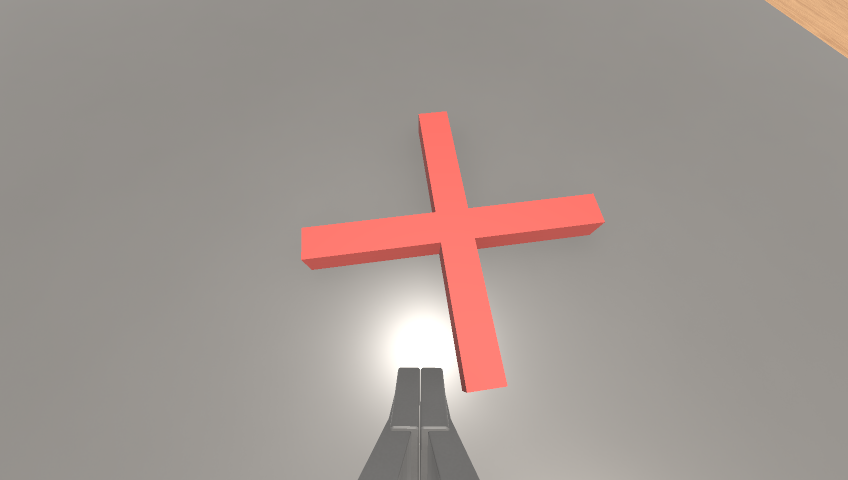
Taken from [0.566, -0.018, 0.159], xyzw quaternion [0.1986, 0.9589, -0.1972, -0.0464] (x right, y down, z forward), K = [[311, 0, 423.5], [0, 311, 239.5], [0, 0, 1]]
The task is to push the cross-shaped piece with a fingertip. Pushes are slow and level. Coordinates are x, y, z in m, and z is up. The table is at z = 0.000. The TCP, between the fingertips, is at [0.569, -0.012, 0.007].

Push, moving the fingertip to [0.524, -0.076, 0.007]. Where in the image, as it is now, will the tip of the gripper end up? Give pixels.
[449, 233]

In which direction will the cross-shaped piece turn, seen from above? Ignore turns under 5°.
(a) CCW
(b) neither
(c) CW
b
